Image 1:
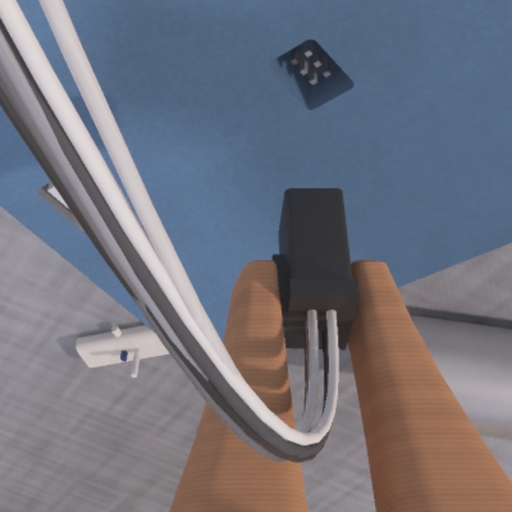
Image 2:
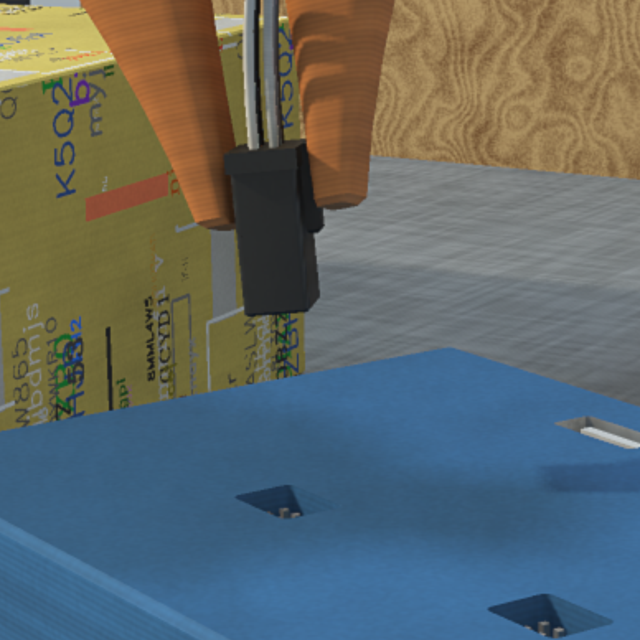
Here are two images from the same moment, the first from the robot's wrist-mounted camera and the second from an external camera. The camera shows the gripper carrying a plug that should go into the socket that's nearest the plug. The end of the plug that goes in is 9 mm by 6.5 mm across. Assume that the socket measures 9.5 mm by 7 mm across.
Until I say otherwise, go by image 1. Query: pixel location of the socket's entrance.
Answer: [310, 75]
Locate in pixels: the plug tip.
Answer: [309, 211]
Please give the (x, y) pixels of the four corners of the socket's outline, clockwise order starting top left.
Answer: [264, 65], [312, 36], [357, 85], [308, 112]
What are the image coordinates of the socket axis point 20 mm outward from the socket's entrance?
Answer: [308, 186]
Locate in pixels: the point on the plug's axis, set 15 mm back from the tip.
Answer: [318, 315]
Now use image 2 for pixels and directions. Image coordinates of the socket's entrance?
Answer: [287, 501]
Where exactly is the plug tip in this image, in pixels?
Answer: [283, 308]
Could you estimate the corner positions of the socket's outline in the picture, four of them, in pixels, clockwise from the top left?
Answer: [231, 496], [290, 483], [344, 506], [283, 520]
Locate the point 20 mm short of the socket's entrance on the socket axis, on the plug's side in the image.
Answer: [282, 301]
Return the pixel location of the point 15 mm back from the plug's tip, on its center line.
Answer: [268, 156]
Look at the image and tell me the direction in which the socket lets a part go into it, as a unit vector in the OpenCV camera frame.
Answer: [0.03, 0.97, 0.22]
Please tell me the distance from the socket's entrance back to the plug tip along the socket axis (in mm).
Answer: 18 mm
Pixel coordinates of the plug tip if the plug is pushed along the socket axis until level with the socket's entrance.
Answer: [287, 483]
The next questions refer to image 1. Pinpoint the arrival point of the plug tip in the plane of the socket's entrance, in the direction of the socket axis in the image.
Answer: [311, 113]
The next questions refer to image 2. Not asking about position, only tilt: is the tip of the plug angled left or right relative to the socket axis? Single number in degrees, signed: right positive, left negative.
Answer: +4
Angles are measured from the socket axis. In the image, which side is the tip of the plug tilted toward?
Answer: Right
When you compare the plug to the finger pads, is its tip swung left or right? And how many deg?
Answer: Left, 7 deg
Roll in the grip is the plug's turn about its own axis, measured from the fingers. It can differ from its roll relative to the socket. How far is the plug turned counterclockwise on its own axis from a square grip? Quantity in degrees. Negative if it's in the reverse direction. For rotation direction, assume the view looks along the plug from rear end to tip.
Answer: +8
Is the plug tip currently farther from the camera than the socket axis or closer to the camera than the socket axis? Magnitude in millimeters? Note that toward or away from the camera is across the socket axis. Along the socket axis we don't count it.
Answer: Farther, 6 mm
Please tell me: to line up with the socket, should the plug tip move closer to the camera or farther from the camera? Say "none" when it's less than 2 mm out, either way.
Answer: Closer
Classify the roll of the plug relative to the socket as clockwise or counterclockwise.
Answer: Clockwise
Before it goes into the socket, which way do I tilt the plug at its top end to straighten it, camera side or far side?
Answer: Camera side
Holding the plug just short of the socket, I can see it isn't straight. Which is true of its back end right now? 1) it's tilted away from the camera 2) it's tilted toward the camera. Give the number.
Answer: 1
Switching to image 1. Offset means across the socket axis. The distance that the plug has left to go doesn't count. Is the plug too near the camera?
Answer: No
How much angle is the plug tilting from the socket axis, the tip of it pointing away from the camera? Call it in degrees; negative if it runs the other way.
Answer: -5
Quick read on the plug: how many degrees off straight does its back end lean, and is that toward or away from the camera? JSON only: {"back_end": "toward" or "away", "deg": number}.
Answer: {"back_end": "away", "deg": 5}
